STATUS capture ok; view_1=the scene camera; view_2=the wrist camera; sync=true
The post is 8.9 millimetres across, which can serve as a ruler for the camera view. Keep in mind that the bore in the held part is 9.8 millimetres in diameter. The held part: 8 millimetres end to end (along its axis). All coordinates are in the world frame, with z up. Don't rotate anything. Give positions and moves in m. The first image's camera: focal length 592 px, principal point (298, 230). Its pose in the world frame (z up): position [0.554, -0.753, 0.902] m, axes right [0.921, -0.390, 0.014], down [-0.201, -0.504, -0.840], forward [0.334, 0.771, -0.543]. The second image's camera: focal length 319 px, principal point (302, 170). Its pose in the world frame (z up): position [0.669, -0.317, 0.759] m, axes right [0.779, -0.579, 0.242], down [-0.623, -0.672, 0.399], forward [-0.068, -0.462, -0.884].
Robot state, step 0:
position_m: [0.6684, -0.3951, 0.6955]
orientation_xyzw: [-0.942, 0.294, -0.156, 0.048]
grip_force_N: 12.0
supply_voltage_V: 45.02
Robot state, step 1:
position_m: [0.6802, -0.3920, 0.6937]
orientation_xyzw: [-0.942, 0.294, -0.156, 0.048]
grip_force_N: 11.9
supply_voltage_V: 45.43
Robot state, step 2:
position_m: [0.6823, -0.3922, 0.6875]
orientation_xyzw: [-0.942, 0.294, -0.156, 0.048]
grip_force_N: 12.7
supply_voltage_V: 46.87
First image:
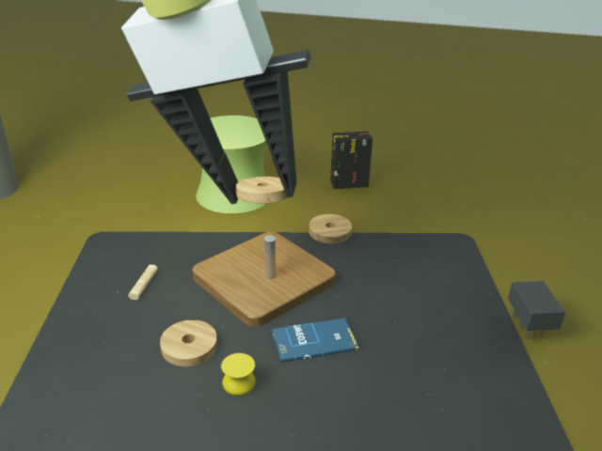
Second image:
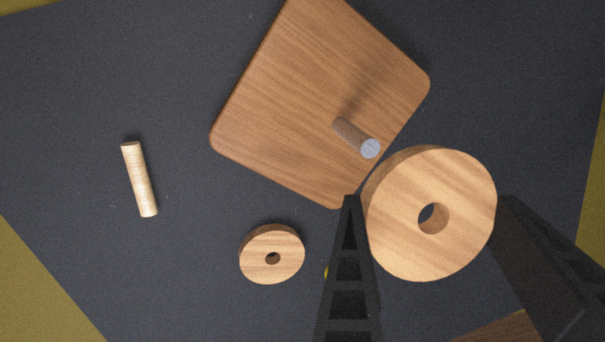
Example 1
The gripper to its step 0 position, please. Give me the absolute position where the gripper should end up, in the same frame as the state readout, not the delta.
[0.6684, -0.3951, 0.6955]
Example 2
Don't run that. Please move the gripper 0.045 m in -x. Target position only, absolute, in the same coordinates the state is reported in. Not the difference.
[0.6373, -0.3922, 0.6875]
